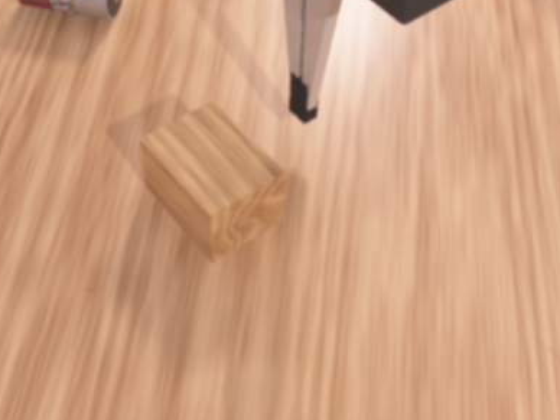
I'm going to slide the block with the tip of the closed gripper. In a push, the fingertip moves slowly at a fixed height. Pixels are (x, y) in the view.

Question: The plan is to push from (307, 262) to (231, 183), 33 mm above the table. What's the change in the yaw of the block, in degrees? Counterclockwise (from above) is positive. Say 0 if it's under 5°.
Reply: 0
